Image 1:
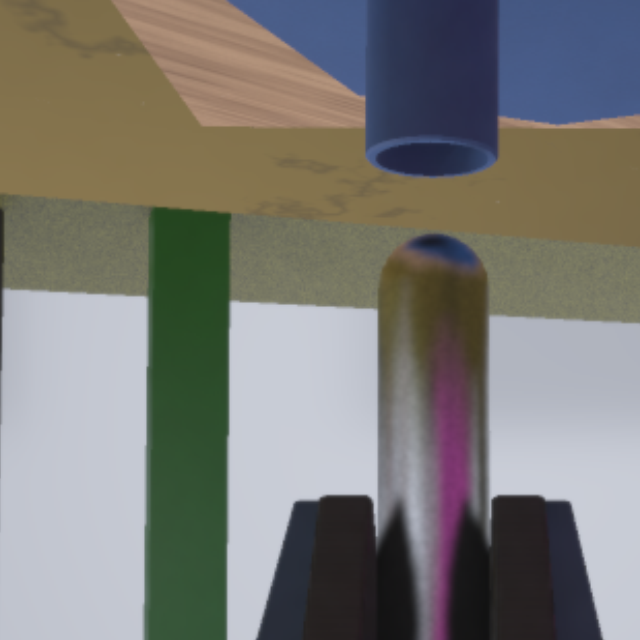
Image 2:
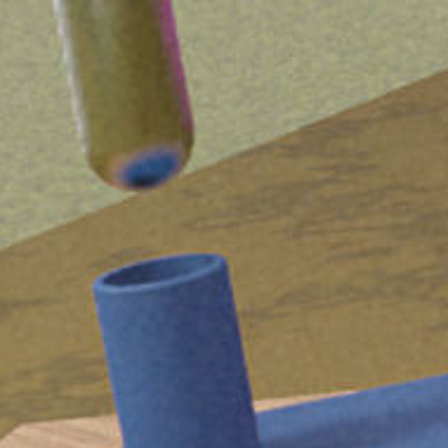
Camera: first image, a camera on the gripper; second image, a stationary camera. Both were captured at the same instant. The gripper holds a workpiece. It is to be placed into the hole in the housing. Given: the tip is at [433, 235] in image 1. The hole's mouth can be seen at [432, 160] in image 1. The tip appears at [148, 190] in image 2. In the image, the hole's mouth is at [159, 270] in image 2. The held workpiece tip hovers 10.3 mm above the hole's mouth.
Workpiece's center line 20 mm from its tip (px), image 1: [433, 388]
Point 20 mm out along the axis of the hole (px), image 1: [431, 310]
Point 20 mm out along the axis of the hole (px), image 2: [129, 116]
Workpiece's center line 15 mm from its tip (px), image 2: [126, 73]
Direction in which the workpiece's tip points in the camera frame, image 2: [0.19, 0.94, 0.29]
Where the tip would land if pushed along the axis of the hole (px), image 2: [163, 268]
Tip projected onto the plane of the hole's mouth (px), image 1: [433, 158]

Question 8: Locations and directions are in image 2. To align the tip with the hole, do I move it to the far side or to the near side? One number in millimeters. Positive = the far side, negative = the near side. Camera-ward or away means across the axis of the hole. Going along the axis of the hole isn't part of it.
-0.6
